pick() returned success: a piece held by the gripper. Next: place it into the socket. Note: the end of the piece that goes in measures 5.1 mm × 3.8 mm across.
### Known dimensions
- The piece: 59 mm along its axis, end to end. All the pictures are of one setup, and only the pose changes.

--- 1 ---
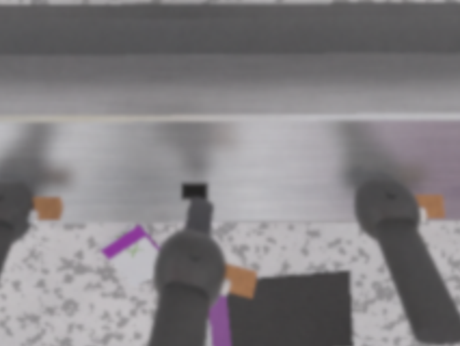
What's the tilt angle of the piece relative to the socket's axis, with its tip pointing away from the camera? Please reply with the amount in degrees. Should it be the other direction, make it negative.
0

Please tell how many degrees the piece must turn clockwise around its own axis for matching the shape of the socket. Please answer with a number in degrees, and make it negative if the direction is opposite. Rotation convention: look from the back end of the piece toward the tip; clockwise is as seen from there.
-14

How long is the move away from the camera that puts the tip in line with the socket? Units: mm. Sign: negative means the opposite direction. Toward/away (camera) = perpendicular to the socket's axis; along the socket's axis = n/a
0.9

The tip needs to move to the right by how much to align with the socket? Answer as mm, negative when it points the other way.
-1.4

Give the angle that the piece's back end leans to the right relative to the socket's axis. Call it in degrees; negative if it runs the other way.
-6
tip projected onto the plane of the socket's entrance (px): (201,187)

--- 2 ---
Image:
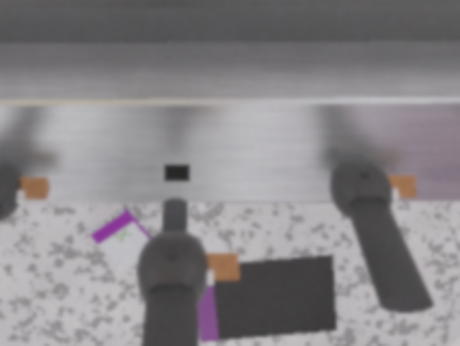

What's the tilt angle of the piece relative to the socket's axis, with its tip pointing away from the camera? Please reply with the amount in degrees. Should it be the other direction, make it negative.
0

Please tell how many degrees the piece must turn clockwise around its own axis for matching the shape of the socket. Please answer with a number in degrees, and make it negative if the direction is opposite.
0

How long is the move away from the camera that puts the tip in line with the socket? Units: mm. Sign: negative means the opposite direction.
0.0

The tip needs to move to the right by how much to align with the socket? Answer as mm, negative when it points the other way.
0.0

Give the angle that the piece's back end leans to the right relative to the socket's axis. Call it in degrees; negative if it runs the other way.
0
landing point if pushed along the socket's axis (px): (177,172)

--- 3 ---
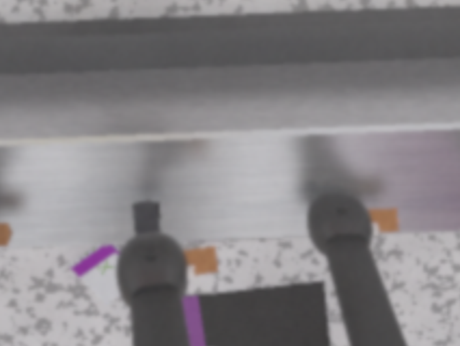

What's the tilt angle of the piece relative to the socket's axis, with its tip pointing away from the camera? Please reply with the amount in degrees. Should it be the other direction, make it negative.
1

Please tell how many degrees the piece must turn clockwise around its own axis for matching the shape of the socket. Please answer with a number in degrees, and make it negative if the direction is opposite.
2

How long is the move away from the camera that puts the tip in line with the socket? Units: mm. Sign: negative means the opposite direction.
3.2

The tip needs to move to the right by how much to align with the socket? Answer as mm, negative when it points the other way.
0.7

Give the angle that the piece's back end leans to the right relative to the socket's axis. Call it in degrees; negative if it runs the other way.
8
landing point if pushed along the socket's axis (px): (144,198)

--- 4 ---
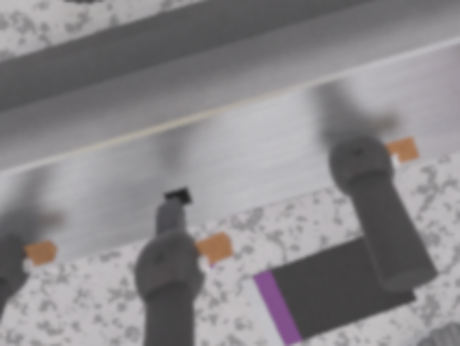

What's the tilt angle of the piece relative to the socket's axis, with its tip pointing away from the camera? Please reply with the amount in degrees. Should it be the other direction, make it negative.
0

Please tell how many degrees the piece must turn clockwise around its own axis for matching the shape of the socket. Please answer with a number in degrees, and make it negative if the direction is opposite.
7

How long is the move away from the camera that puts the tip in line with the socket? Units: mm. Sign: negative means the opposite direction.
3.2

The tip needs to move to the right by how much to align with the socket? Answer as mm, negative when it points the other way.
1.4

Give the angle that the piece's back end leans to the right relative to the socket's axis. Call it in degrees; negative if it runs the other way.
1
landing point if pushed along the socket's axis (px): (172,185)

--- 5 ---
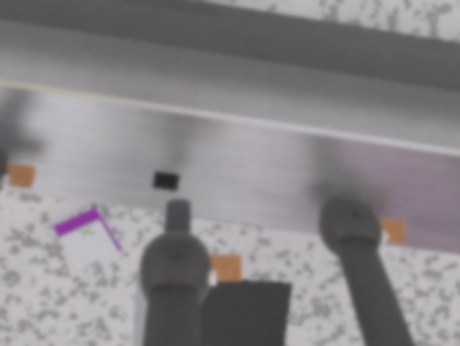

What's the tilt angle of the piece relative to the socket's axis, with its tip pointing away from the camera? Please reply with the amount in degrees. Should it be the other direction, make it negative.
0

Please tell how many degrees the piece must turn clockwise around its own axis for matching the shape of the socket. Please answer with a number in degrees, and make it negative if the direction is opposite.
10

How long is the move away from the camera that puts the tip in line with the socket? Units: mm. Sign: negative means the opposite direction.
-0.3

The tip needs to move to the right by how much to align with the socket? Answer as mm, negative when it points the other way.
-3.2

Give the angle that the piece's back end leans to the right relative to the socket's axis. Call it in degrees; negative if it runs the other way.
-1
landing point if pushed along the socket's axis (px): (180,183)
